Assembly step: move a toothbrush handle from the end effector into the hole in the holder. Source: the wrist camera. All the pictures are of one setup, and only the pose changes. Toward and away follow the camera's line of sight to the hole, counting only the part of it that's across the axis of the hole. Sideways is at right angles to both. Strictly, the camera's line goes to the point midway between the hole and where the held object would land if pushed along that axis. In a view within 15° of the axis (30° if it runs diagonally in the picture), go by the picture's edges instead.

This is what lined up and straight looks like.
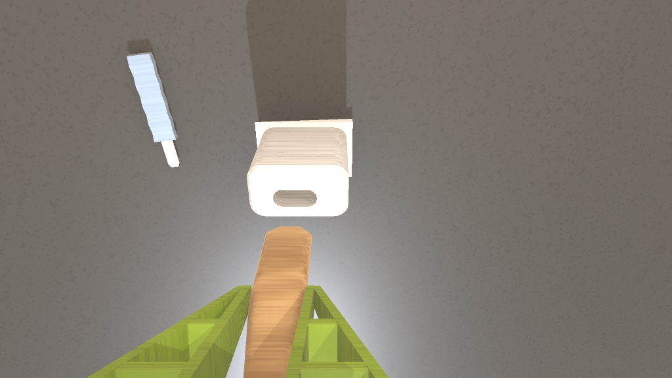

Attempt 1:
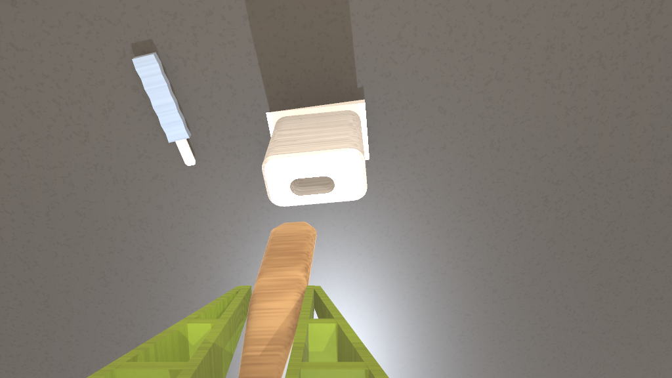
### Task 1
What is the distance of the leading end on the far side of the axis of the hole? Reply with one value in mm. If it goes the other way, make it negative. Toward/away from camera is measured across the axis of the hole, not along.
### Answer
4
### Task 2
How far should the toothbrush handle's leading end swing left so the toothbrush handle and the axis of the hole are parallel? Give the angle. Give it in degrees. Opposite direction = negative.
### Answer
3
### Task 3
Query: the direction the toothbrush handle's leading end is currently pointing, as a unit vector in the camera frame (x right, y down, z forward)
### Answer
[0.06, -0.55, 0.83]
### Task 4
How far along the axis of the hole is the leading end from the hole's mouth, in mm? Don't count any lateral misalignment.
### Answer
22 mm

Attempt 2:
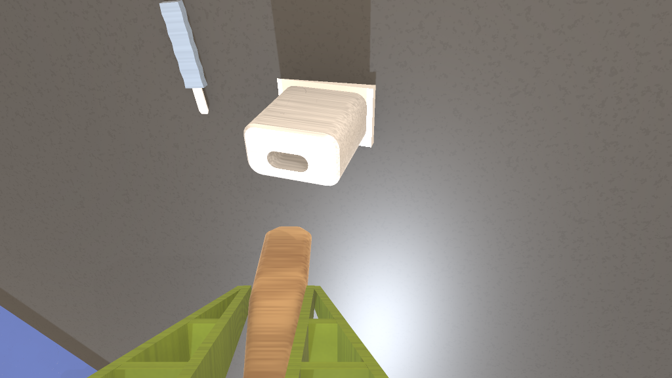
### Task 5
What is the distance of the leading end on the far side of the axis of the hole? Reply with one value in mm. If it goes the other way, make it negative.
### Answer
3
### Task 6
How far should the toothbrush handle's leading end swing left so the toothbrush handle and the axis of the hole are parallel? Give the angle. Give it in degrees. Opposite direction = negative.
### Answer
-12
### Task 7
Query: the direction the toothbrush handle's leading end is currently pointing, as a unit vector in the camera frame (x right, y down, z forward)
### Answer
[0.00, -0.49, 0.87]
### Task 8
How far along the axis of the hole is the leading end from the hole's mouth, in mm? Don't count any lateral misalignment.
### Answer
26 mm

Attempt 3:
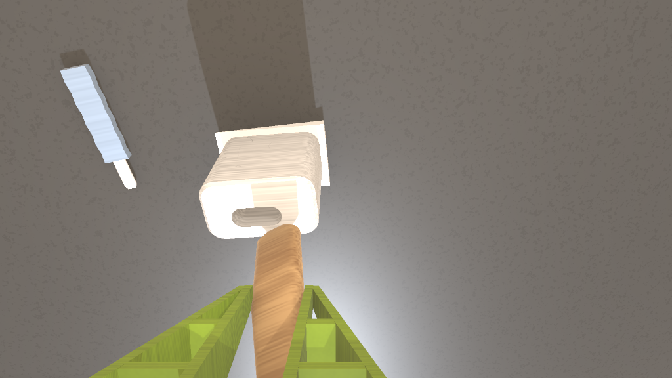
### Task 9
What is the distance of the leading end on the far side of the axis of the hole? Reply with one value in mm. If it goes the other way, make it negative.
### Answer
3
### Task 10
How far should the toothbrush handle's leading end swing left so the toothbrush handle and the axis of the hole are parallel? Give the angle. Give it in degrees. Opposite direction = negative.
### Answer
-6
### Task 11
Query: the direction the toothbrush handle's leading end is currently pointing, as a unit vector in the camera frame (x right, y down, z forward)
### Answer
[-0.11, -0.49, 0.87]
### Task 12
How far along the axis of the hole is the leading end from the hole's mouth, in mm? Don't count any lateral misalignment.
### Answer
1 mm

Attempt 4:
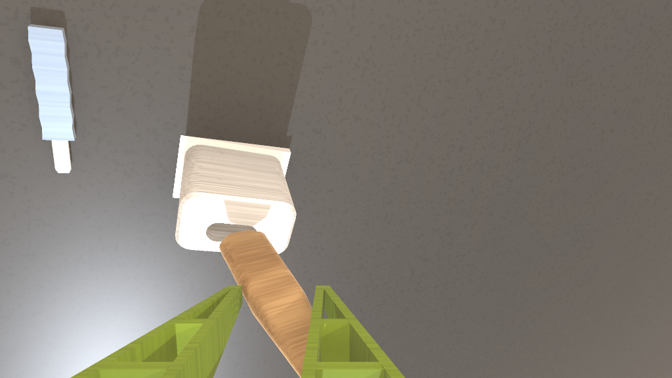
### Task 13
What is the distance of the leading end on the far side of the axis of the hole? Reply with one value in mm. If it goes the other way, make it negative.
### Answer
-1
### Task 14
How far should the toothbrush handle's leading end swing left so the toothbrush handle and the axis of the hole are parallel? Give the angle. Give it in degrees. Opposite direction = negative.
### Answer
-15
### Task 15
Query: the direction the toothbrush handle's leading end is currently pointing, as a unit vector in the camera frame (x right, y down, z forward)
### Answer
[-0.49, -0.45, 0.75]
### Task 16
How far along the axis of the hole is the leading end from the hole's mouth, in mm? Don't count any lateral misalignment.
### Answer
3 mm

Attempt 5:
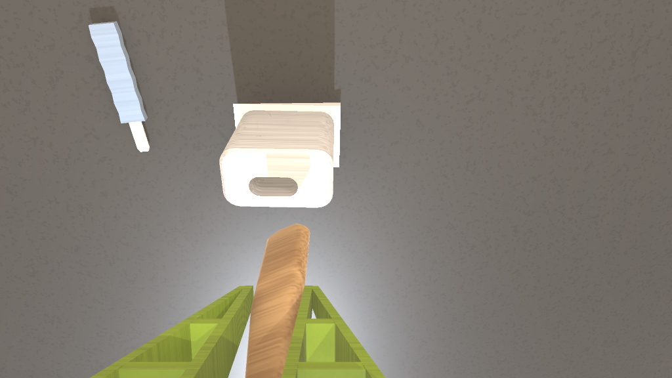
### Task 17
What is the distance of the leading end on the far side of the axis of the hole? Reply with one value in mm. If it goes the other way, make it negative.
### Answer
11
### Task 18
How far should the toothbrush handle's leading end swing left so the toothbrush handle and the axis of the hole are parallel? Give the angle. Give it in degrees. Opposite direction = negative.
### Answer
0
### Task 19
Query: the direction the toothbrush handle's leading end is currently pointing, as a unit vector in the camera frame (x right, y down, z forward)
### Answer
[0.00, -0.49, 0.87]
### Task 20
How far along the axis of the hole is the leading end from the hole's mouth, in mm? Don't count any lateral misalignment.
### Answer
9 mm

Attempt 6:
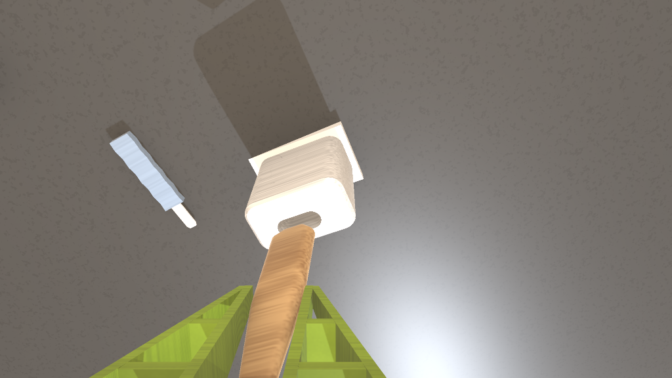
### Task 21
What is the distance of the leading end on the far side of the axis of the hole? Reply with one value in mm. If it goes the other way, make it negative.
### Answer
-4
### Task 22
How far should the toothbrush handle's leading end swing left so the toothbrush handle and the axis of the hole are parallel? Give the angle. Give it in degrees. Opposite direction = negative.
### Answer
3
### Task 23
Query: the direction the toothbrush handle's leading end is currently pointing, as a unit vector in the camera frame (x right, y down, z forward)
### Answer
[0.06, -0.49, 0.87]
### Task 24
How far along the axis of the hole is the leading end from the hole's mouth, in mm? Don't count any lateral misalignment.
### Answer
11 mm

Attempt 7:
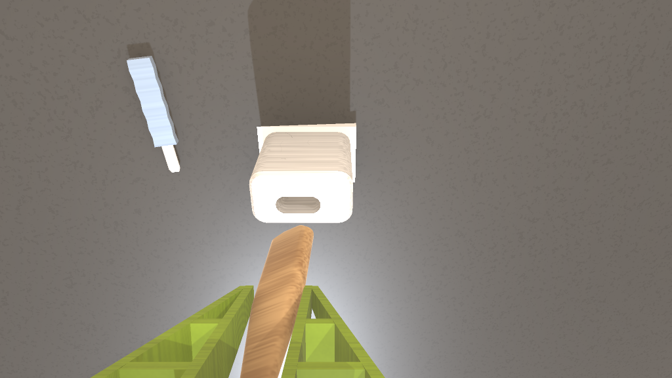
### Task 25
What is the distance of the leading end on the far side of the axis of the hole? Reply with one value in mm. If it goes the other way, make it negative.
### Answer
0
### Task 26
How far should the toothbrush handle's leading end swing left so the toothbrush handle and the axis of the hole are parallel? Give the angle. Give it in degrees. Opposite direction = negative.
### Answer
3
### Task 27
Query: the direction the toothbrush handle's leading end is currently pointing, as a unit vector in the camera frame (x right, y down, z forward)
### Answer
[0.05, -0.47, 0.88]
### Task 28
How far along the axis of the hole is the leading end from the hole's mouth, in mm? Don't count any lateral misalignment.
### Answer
18 mm
